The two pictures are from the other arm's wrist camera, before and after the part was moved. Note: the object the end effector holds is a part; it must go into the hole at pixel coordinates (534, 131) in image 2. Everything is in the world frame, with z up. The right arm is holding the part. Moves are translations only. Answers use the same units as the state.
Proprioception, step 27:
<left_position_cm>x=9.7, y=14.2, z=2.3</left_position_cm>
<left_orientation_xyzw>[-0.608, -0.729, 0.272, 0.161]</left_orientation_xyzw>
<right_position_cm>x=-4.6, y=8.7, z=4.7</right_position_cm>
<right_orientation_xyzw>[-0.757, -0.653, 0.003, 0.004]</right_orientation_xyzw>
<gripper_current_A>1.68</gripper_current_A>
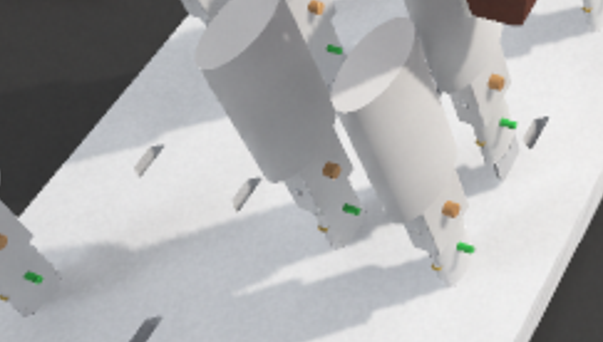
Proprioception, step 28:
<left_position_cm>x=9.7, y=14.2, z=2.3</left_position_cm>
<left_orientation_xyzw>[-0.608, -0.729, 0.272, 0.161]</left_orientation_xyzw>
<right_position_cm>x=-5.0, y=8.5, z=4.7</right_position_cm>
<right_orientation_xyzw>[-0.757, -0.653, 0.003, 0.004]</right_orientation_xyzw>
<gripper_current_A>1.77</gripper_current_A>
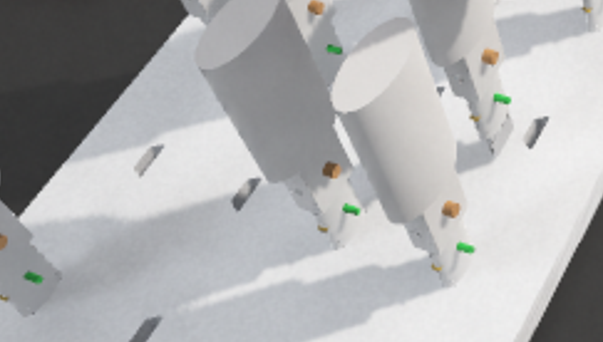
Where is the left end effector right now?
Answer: x=9.7, y=14.2, z=2.3

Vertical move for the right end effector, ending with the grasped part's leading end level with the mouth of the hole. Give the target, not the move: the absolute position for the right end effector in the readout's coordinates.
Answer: x=-5.0, y=8.5, z=4.6
